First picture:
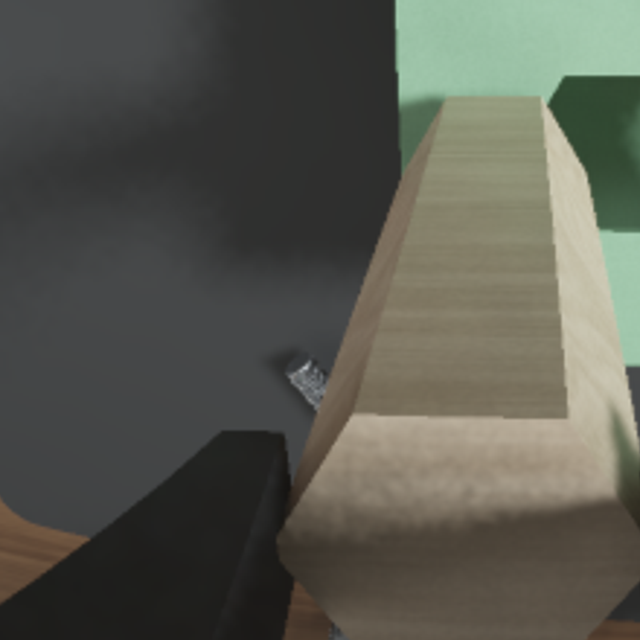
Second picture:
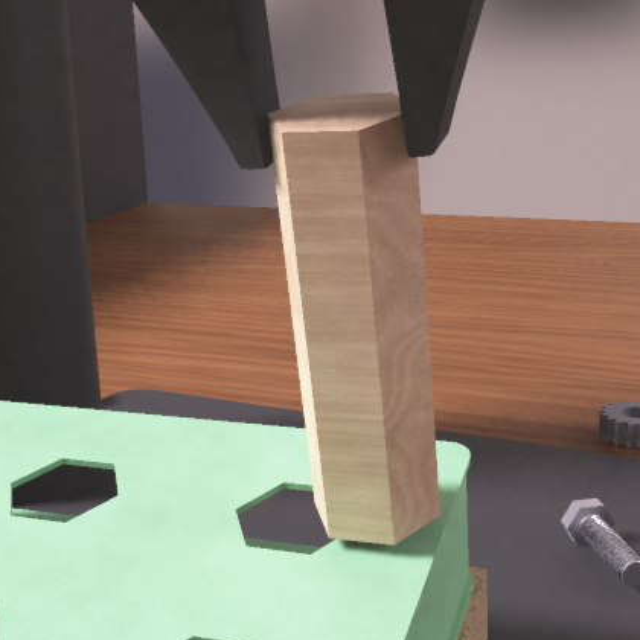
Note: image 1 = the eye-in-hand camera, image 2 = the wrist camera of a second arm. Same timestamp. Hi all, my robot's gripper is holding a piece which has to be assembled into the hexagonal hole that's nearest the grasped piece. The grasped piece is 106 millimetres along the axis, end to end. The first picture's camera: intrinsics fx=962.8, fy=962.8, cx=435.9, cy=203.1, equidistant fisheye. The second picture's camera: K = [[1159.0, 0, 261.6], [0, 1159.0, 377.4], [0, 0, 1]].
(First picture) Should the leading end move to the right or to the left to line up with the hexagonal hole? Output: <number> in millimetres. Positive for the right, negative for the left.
21.8
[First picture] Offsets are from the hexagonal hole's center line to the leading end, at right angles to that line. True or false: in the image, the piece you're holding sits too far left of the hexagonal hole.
True
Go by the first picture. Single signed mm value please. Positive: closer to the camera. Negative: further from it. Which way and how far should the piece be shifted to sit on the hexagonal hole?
1.4
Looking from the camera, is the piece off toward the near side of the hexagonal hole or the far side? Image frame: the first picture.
Far side
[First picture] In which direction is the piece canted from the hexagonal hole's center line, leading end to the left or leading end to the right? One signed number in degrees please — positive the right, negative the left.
-1
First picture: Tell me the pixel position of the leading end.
x=494, y=173
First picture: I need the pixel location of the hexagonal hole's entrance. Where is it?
x=610, y=155
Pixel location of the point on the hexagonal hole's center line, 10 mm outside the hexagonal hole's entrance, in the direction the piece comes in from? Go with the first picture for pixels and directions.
x=614, y=172
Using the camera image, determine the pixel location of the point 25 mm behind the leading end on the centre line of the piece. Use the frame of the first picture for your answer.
x=490, y=221
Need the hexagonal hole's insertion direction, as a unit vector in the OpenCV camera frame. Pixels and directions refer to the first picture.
[0.10, -0.34, 0.93]
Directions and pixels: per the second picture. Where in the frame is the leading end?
x=376, y=508
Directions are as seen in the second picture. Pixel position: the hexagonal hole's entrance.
x=296, y=516
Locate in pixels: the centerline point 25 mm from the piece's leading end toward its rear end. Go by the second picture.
x=368, y=426
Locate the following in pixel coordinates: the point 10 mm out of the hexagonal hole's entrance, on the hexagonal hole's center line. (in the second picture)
x=293, y=485
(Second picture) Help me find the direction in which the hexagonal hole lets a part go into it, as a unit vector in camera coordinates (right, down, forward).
[0.10, 0.88, 0.46]
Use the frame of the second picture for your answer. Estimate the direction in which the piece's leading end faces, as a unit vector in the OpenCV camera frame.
[0.12, 0.88, 0.46]
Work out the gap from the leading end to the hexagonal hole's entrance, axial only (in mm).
3.7
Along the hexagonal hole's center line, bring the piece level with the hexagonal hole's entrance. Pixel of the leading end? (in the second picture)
x=377, y=520
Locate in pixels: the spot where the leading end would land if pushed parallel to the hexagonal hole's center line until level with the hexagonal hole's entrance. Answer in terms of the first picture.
x=495, y=167
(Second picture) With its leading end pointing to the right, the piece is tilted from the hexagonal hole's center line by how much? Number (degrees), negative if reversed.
1
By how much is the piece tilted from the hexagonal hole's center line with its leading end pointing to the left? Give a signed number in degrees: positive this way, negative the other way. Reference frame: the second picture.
-1
